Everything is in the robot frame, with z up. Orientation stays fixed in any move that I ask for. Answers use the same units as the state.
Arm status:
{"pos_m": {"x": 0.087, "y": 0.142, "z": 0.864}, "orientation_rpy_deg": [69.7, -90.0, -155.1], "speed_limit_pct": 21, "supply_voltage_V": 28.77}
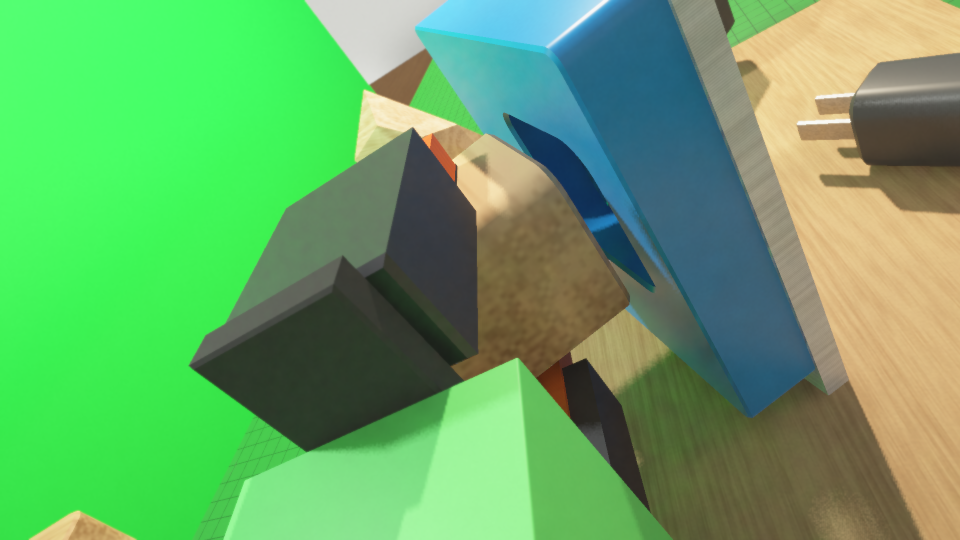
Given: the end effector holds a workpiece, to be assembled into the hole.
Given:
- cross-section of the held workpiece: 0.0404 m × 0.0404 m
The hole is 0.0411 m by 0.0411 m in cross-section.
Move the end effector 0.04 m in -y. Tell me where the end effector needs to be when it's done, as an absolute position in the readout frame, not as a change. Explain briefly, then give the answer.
Now at {"x": 0.087, "y": 0.142, "z": 0.864}
Move by {"x": 0.000, "y": -0.040, "z": 0.000}
x: 0.087 + 0.000 = 0.087
y: 0.142 - 0.040 = 0.102
z: 0.864 + 0.000 = 0.864
So: {"x": 0.087, "y": 0.102, "z": 0.864}

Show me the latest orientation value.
[69.7, -90.0, -155.1]
